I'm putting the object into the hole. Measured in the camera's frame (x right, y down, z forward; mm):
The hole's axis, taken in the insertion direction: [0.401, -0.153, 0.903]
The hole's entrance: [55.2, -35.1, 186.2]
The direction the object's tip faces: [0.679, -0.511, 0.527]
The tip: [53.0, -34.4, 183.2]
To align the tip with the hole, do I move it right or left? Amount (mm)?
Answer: 0.8 mm right
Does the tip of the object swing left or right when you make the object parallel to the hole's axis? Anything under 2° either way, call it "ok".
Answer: left
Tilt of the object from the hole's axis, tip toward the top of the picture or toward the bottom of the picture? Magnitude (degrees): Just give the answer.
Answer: 25° up
